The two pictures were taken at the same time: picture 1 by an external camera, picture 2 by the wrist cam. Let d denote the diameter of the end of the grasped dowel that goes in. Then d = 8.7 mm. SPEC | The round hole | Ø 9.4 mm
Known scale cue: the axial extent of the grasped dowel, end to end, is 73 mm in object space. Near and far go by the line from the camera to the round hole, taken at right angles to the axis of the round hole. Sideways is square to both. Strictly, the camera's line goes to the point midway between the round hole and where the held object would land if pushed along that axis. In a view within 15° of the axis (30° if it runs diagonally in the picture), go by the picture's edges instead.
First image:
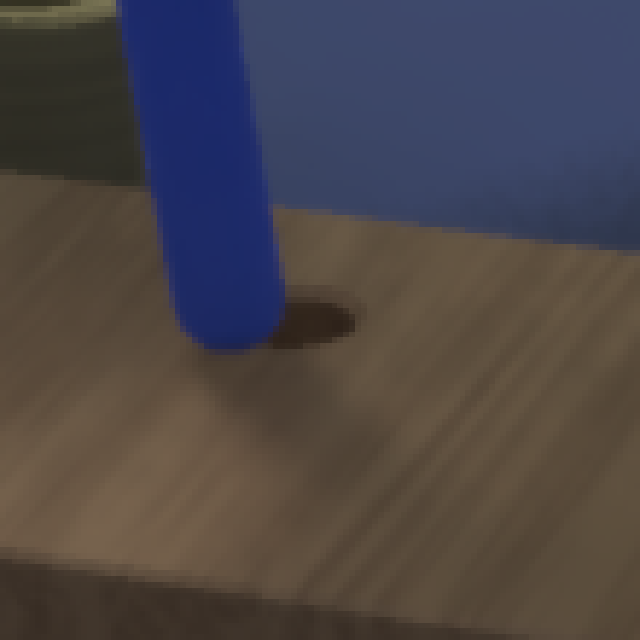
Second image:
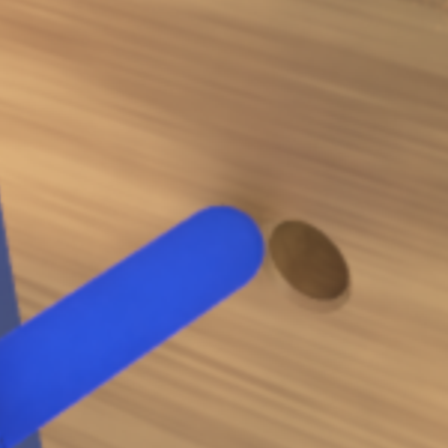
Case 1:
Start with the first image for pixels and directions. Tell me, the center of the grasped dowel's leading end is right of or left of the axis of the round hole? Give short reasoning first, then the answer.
Tip at (237, 344), round hole at (294, 315)
Gap along the axis ≈ 0.3 mm
Pushed straight in, it lands at (237, 347)
Its miss has a component of 58.6 px left
Scale that way ≈ 12.97 px/mm
Offset = 58.6 / 12.97 = 4.5 mm
So: left
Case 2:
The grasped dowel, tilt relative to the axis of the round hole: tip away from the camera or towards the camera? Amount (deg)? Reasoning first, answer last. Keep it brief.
Tip at (237, 344)
20 mm back along its center line: (195, 113)
If it were straight, that would be at (225, 107)
The difference has a component of 3.4 px towards the camera
At about 5.44 px/mm, that's 3.4 / 5.44 = 0.6 mm
Its rear end leans asin(0.6 / 20) = 2° that way, so its tip points away from the camera
So: away, 2°
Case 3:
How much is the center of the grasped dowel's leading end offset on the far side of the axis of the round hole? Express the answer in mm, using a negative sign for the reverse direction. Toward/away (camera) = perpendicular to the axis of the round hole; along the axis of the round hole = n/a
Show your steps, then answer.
The first image: tip at (237, 344), round hole at (294, 315)
The second image: tip at (247, 230), round hole at (303, 265)
Let g be the gap along the axis, d the offset away from the first image's camera, and s the offset to the right in the first image
s ≈ -4.5 mm
In the first image it looks -2.0 mm out along the axis: 0.9 g + 0.44 d = -2.0
In the second image it looks 1.6 mm out along the axis: 0.76 g - 0.57 d + 0.32 s = 1.6
Solving: g = 0.2 mm, d = -5.0 mm
So: -5.0
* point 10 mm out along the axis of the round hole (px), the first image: (289, 198)
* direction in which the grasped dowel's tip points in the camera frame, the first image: [0.14, 0.91, 0.39]
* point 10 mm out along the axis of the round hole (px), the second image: (246, 320)
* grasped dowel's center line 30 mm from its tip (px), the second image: (40, 369)
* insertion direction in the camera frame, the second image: [0.60, -0.52, 0.61]
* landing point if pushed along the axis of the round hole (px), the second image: (248, 229)
